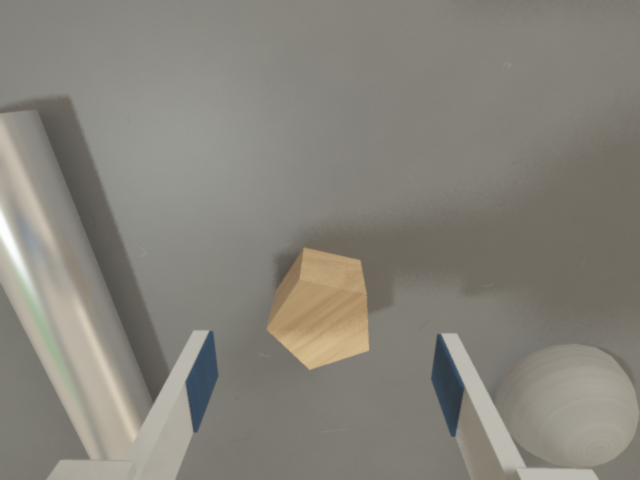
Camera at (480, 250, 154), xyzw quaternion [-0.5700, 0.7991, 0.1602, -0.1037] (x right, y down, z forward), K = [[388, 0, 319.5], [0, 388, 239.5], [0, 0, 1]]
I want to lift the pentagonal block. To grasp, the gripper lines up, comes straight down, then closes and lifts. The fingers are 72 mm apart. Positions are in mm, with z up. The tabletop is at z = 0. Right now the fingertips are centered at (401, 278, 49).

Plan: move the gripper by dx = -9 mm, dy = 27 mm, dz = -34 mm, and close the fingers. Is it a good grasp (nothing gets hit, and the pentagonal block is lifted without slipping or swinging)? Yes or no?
No

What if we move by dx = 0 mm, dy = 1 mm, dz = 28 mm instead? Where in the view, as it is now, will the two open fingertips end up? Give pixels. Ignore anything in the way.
(185, 421) and (457, 425)

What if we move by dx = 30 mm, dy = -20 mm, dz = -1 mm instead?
(235, 255) and (476, 258)

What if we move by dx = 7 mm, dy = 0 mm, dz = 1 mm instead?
(205, 338) and (429, 341)

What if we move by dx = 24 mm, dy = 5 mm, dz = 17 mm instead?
(144, 331) and (410, 335)

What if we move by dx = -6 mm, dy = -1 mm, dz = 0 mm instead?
(226, 367) and (440, 370)

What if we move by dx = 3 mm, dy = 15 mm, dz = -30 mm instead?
(198, 311) and (376, 313)
